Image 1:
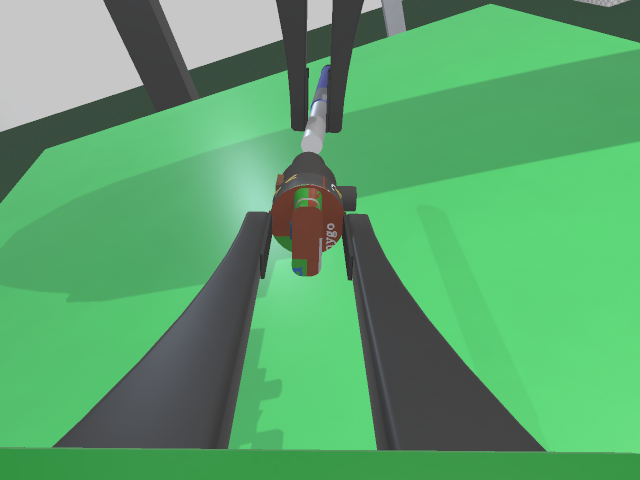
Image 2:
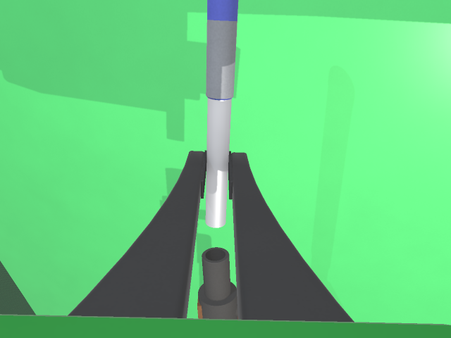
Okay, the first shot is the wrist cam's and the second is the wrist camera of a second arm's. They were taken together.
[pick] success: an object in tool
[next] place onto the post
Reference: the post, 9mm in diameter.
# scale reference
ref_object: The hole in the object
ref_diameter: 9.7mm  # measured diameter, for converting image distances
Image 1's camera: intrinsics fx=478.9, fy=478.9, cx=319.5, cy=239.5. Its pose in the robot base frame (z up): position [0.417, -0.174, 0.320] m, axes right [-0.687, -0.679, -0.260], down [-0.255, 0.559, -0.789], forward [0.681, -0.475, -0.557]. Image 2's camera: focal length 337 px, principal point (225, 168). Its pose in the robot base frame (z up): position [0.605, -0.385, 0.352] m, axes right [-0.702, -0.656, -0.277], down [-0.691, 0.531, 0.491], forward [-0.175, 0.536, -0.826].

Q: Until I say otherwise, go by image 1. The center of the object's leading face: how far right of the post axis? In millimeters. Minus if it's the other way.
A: 1
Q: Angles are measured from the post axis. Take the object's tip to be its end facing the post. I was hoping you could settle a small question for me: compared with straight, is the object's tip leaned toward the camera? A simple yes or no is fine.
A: No
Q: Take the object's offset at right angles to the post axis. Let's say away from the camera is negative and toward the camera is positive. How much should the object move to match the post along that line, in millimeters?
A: +2 mm
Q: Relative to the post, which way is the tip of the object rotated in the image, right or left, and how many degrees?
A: Left, 3 degrees
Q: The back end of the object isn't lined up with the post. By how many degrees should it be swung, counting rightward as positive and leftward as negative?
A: -3°
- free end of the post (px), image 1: (311, 145)
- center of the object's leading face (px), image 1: (308, 168)
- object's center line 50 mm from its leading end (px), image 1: (307, 219)
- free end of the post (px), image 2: (215, 221)
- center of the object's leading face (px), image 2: (215, 254)
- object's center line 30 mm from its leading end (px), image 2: (218, 304)
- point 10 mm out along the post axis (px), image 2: (215, 240)
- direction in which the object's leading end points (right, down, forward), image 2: [-0.04, -0.94, -0.35]
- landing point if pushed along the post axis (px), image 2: (216, 219)
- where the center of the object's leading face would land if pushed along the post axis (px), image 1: (312, 150)
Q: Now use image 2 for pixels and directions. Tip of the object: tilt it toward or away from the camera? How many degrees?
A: Toward, 5°
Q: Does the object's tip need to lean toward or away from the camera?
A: It needs to lean toward the camera.
